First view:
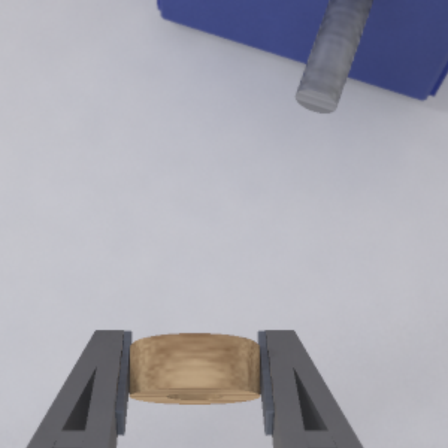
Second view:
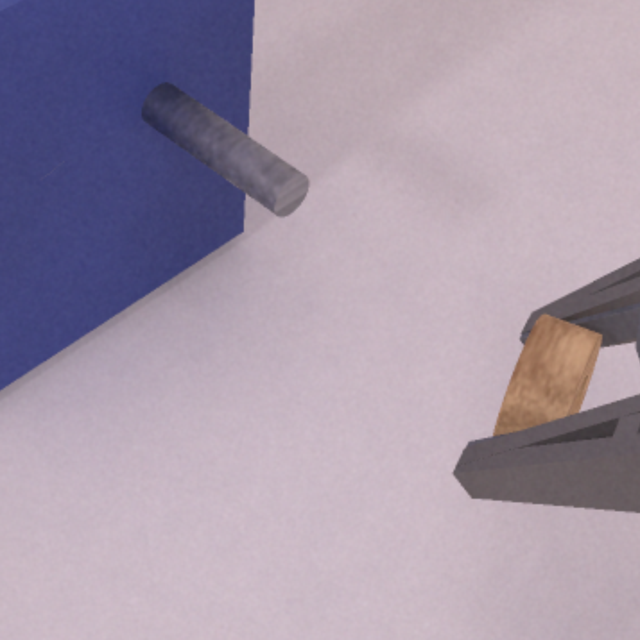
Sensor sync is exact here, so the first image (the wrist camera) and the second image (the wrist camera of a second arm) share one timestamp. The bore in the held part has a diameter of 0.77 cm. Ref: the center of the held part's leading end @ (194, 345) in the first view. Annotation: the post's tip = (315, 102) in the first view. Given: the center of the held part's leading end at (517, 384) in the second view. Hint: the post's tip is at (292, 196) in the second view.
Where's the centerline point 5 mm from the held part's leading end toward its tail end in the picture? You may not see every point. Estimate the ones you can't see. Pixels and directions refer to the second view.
(558, 400)
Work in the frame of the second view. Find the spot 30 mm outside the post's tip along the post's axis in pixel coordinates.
(468, 318)
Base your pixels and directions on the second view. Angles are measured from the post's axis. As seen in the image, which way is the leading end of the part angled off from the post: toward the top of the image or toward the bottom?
bottom
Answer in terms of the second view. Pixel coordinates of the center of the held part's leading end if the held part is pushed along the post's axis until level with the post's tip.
(267, 207)
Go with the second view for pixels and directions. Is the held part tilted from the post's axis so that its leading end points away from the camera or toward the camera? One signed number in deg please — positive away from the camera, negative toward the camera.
-12.9
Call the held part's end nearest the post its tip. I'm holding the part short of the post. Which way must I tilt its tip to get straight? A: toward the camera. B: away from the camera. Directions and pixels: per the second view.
B
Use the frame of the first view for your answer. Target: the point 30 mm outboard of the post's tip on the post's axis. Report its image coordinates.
(252, 284)
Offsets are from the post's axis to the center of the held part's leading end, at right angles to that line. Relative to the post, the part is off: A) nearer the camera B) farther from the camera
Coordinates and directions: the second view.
A
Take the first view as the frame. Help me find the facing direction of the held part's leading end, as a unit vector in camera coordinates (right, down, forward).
[0.00, -0.96, 0.27]
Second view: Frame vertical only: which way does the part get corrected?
Toward the top
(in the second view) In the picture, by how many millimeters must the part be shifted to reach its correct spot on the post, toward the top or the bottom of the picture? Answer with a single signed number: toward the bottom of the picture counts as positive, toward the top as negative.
-3.1 mm
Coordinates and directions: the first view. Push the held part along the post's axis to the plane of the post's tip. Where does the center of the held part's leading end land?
(286, 89)
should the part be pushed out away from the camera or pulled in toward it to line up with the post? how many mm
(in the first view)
pushed out away from the camera, 0.7 mm
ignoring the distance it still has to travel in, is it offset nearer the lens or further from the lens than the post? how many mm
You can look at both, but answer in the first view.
nearer the lens, 0.7 mm
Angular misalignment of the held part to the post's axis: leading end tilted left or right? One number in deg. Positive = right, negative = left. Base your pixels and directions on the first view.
-19.5
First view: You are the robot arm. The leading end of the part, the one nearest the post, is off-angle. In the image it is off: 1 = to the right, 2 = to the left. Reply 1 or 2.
2
